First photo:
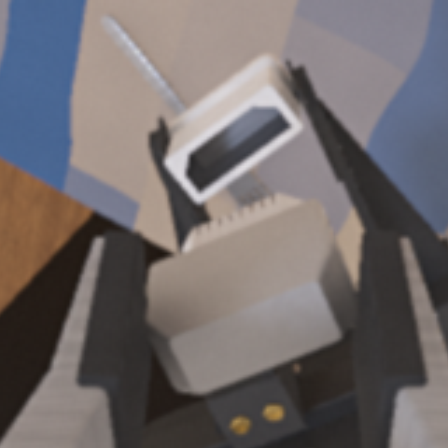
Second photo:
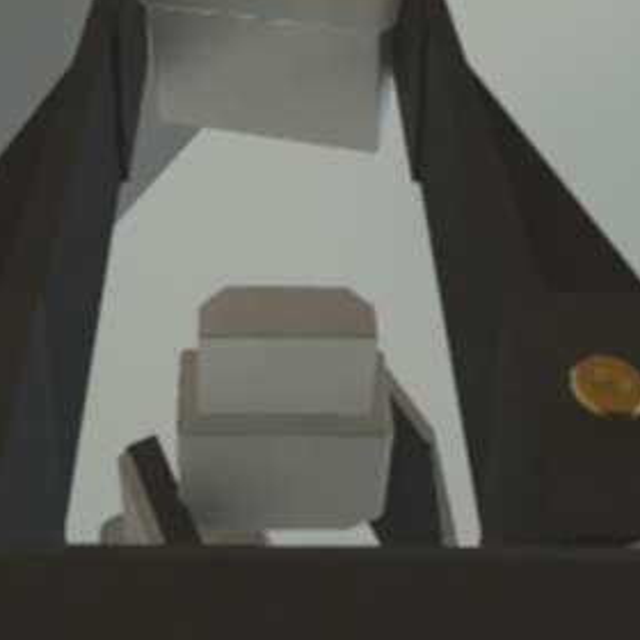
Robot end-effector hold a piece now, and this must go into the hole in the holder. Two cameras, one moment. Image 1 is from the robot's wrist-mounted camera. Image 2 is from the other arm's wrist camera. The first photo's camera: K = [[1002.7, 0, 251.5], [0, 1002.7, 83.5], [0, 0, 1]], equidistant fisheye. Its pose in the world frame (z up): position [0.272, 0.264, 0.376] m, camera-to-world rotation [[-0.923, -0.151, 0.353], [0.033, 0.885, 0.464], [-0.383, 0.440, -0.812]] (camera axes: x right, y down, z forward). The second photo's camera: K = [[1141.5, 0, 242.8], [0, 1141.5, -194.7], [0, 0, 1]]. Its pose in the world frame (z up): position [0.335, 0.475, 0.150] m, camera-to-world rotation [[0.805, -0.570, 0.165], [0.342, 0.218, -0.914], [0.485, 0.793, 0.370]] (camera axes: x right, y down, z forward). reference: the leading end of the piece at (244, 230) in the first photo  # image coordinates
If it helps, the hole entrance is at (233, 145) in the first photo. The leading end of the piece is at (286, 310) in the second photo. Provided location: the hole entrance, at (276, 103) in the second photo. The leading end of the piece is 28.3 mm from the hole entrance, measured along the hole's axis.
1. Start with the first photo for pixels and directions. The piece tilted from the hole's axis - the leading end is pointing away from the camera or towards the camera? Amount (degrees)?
Away, 2.2°
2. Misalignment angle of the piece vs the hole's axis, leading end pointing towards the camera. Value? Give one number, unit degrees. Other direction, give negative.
-2.2
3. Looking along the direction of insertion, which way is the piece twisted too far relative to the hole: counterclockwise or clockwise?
clockwise
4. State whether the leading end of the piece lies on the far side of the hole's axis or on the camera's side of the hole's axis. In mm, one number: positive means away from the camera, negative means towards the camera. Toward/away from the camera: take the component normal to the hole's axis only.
+6
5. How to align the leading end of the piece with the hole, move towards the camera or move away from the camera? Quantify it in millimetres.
Towards, 6 mm
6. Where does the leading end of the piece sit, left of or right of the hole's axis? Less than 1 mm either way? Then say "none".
Right
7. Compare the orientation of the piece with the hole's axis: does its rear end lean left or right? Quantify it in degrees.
Right, 2.6°
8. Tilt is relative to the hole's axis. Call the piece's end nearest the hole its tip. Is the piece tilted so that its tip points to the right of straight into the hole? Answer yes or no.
no
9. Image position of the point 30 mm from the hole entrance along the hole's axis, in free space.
(228, 199)
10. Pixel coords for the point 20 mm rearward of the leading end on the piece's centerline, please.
(248, 276)
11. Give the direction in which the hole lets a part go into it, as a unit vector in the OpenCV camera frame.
[0.01, -0.23, 0.97]
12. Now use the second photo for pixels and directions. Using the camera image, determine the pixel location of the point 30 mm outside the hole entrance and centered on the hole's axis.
(284, 275)
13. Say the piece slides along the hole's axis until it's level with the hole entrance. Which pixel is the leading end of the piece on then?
(279, 144)
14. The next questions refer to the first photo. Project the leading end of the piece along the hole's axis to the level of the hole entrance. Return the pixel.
(246, 175)
